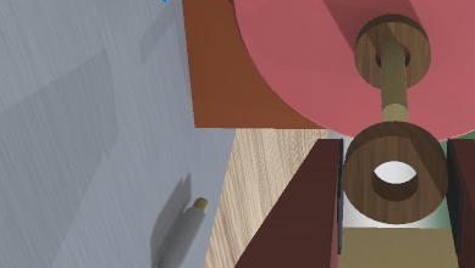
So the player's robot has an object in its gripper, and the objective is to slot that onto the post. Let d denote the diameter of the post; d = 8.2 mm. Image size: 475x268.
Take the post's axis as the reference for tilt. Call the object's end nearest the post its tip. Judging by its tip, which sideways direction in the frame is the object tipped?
Right
